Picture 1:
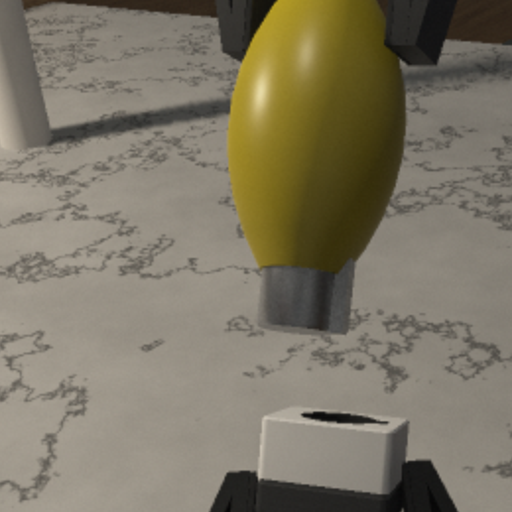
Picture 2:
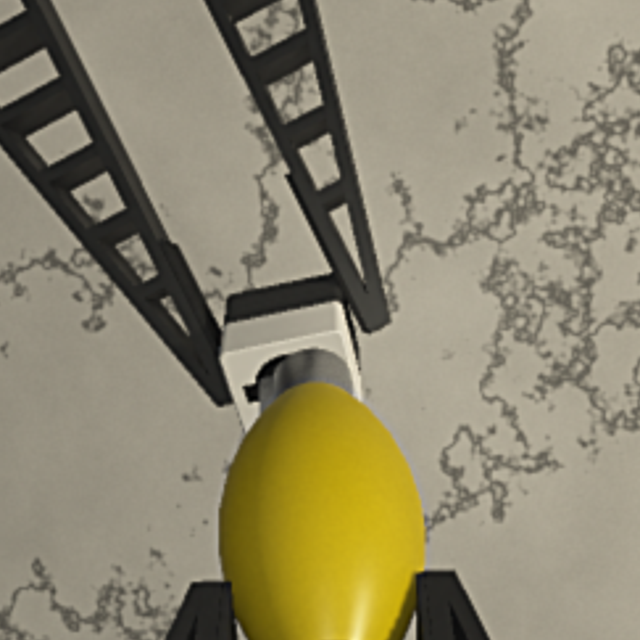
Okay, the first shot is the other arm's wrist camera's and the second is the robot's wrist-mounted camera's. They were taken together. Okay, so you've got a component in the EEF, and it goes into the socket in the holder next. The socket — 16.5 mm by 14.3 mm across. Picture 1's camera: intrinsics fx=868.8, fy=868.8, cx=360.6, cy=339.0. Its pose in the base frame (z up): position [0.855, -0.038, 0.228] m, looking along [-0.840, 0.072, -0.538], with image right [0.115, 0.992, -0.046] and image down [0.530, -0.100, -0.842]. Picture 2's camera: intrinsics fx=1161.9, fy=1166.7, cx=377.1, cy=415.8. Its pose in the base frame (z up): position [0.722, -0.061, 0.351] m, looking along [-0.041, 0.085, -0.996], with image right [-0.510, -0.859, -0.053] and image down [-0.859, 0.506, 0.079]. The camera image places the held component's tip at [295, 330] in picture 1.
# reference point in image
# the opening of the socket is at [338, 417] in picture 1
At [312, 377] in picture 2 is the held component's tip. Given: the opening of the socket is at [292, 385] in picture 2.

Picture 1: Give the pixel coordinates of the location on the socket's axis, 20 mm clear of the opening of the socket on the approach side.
[348, 310]

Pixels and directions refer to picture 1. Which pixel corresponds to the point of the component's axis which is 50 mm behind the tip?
[326, 54]

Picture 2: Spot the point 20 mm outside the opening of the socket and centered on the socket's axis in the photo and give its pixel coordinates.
[290, 447]

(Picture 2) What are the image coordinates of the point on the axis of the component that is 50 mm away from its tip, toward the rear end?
[326, 604]

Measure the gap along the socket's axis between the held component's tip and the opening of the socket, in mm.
15.8 mm

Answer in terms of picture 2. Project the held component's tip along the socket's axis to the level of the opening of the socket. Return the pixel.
[312, 330]

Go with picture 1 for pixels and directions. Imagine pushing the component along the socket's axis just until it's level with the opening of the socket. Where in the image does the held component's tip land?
[287, 420]

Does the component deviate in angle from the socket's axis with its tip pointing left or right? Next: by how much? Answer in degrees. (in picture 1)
Left, 1°

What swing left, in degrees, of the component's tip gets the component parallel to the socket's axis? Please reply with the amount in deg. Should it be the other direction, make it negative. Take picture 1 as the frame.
-1

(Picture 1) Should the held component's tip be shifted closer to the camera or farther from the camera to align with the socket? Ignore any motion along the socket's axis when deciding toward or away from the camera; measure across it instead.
Farther

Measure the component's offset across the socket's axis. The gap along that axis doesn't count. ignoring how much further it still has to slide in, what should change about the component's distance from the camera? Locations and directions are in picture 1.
make it farther

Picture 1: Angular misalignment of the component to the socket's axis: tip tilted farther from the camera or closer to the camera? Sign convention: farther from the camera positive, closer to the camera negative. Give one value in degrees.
-8

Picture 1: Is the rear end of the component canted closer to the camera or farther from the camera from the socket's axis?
Farther

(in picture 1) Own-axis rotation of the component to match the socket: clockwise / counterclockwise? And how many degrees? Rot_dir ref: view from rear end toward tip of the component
Counterclockwise, 3°
